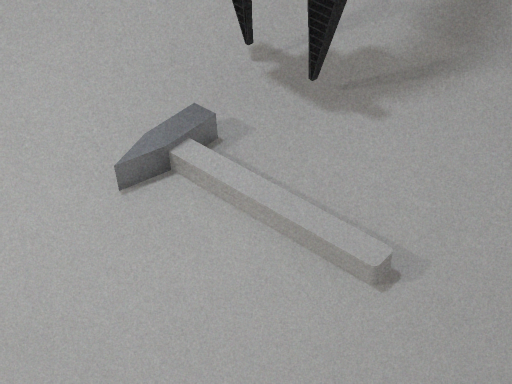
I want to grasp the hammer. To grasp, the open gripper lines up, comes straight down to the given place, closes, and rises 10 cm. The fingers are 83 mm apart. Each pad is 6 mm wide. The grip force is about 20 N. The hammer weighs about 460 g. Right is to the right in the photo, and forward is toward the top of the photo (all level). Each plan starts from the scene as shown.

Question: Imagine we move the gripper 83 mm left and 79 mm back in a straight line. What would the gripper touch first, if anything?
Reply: Nothing

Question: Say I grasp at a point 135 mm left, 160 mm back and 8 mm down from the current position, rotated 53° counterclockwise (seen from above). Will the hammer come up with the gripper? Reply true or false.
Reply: false

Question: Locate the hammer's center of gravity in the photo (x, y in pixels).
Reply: [182, 149]
